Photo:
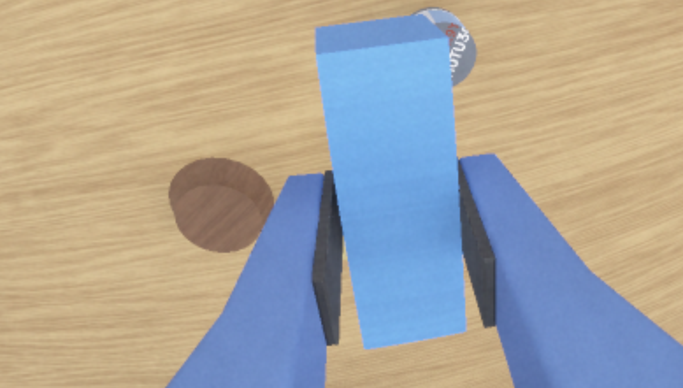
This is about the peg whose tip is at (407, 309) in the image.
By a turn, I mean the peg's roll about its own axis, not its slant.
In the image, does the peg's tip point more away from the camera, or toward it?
away
